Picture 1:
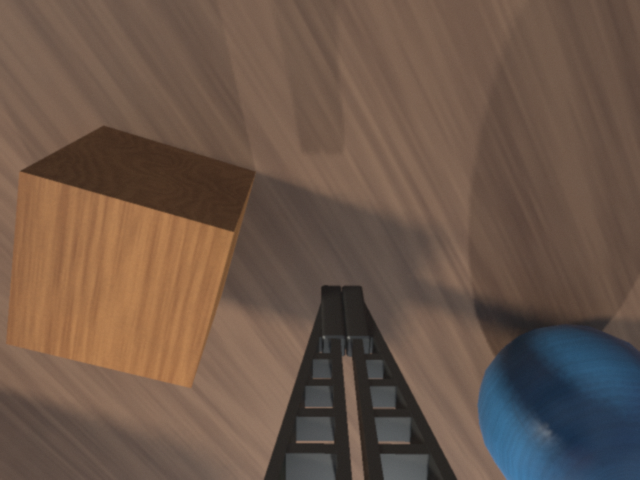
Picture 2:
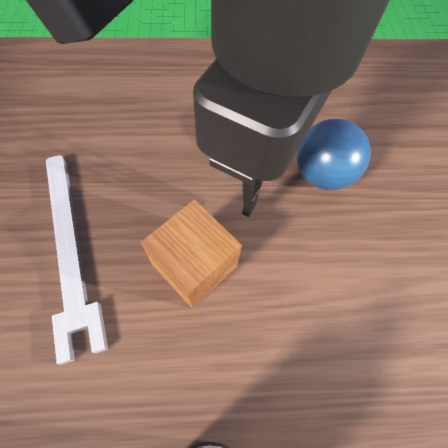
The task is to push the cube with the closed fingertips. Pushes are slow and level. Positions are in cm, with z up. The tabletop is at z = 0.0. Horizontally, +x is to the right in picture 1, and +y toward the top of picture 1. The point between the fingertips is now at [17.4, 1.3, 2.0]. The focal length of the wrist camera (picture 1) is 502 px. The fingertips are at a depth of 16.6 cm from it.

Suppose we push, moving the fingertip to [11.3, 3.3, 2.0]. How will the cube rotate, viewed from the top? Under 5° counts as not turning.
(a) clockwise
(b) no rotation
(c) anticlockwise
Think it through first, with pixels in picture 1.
The push goes from [341, 294] to [149, 239].
In picture 1, it goes mostly left.
The center of mass is at [144, 248]. Projected to the push's height, it's at [149, 241].
The push's line passes through the center of mass.
Pushing left, through the center of mass, slides it with almost no turn.
Answer: b
